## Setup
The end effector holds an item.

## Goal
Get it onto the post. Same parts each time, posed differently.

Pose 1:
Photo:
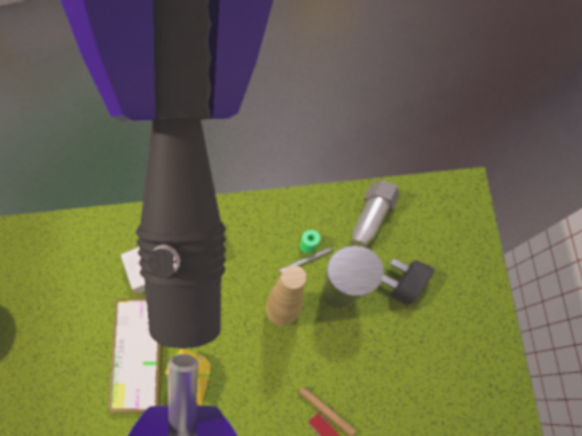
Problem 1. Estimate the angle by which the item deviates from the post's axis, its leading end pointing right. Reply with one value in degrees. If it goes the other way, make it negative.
3.1
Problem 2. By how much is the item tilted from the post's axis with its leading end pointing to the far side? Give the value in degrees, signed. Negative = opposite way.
-0.5
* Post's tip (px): (183, 360)

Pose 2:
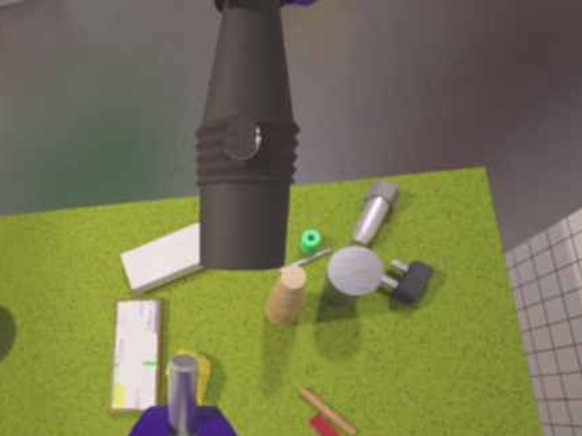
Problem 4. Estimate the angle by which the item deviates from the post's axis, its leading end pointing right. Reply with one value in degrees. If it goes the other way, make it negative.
2.3
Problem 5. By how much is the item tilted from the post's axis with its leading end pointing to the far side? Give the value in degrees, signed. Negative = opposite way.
-10.9
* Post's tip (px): (183, 360)

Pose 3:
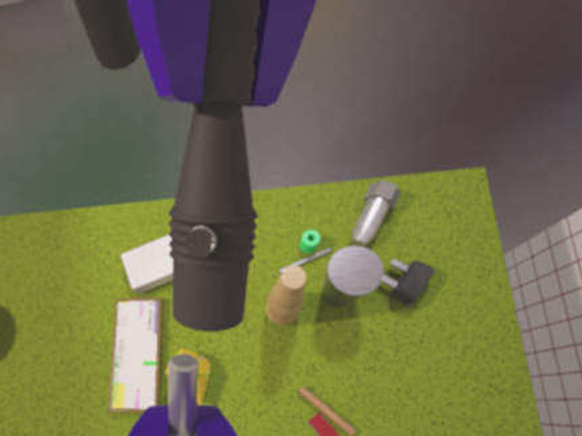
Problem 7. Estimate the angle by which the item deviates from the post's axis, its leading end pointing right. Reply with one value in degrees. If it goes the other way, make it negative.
0.4
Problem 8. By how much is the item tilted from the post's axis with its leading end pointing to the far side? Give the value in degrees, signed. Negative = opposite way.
-0.9
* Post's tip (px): (183, 360)

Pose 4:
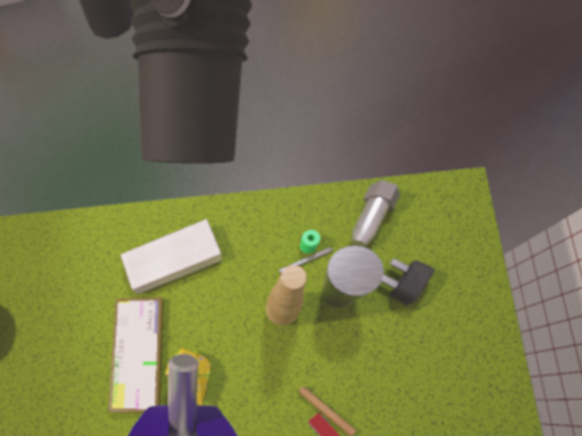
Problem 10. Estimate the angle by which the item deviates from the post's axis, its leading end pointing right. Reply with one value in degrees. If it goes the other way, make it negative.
0.0
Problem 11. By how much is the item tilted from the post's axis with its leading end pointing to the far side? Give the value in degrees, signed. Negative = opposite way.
0.0
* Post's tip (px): (183, 360)

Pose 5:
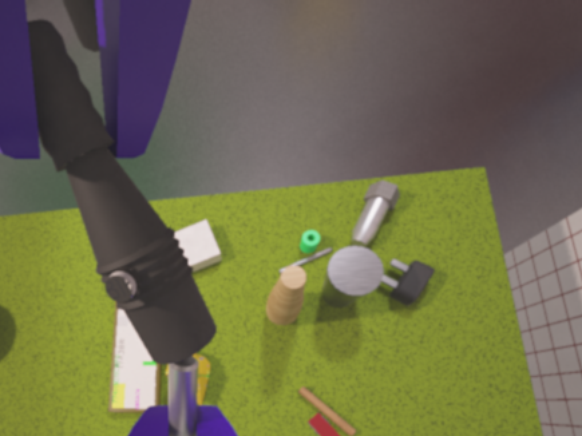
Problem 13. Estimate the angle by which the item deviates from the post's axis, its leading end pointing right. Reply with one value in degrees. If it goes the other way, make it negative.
26.3
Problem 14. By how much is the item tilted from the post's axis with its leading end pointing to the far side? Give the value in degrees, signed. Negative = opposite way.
-3.7
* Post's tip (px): (183, 360)

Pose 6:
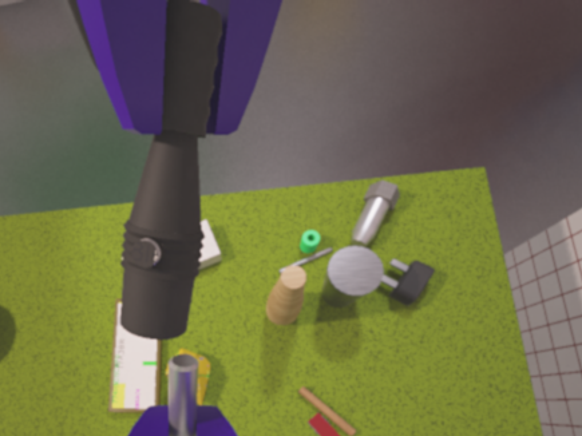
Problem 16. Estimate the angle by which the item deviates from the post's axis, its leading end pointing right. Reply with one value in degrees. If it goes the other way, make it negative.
-7.3
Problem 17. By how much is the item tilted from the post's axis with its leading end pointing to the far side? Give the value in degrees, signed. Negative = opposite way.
-4.1
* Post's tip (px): (183, 360)

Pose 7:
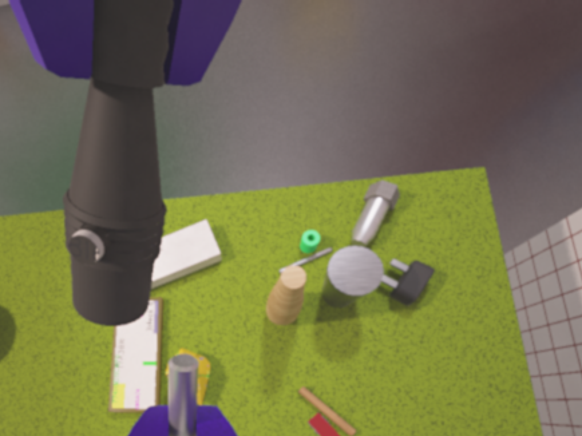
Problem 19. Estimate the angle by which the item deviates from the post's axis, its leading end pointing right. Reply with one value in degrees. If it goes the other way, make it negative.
-7.3
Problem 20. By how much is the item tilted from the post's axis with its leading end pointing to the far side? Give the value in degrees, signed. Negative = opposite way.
15.5
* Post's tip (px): (183, 360)

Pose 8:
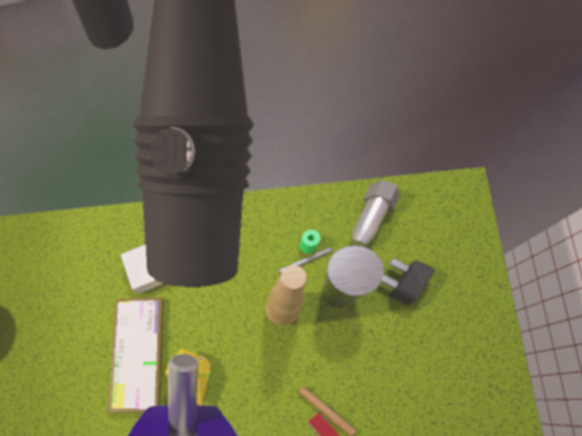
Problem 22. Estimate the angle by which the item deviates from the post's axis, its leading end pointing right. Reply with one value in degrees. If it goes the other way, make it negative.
1.1
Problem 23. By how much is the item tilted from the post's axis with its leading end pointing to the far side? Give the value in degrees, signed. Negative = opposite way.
0.8
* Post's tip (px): (183, 360)
